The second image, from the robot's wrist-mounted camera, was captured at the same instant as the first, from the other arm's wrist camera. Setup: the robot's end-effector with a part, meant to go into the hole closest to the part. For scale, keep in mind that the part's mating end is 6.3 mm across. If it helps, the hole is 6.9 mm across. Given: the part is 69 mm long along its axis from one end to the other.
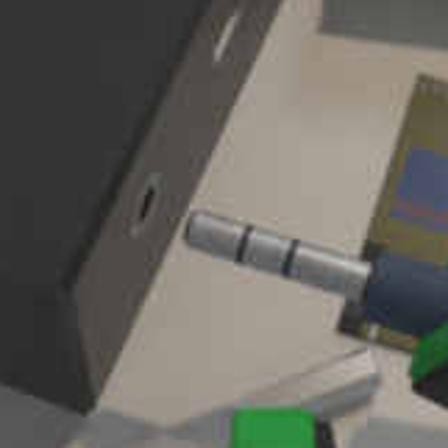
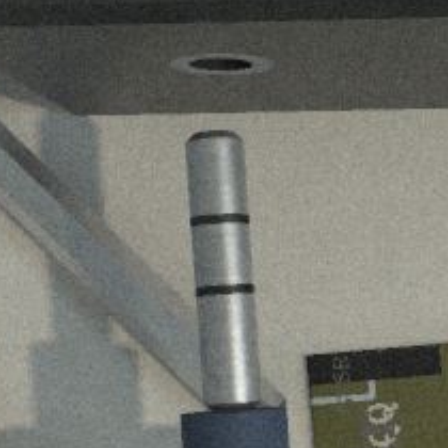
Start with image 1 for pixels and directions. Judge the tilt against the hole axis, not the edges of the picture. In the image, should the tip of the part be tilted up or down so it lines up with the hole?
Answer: up
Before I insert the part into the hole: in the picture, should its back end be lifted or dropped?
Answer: Dropped
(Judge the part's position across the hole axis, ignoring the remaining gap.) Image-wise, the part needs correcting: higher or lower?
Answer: Higher
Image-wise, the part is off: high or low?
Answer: Low
